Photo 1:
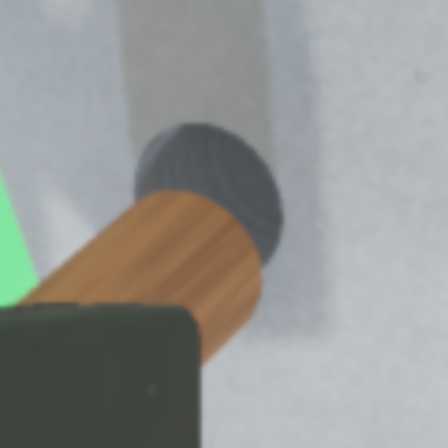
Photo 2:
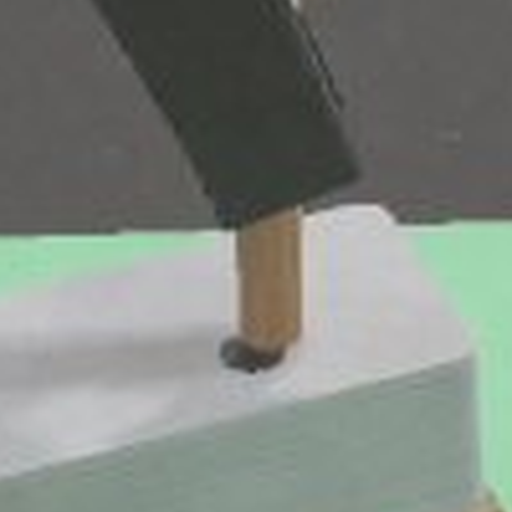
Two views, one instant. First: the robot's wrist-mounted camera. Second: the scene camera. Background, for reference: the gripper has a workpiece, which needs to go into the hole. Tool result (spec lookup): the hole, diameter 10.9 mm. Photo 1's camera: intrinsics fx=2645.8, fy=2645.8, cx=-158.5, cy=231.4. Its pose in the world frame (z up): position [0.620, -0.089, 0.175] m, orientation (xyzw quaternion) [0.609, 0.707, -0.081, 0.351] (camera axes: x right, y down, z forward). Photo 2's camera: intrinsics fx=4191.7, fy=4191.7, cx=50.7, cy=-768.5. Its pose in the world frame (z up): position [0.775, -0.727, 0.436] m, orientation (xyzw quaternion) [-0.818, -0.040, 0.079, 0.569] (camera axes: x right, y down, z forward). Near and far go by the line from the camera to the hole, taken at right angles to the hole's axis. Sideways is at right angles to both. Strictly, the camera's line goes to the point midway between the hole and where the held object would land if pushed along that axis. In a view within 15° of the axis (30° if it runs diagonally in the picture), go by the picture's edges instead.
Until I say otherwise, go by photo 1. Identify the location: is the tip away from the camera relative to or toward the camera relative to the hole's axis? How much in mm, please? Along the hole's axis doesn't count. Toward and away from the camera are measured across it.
away, 1.6 mm
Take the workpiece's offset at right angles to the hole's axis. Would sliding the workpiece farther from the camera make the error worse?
Yes
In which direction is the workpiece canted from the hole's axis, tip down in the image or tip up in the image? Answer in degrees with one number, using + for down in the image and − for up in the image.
-5
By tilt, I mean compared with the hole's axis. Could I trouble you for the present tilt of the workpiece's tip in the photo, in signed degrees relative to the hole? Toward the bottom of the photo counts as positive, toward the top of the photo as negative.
-5°
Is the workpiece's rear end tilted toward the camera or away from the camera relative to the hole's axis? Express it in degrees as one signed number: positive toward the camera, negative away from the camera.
2
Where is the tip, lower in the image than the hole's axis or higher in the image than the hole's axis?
lower
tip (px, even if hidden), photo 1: [192, 261]
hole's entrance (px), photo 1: [206, 204]
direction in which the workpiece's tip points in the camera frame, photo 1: [0.52, -0.37, 0.77]
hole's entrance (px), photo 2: [252, 352]
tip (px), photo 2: [270, 337]
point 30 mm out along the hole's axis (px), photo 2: [239, 191]
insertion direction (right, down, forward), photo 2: [0.08, 0.94, 0.34]
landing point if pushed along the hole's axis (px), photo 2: [271, 350]
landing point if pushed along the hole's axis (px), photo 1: [211, 249]
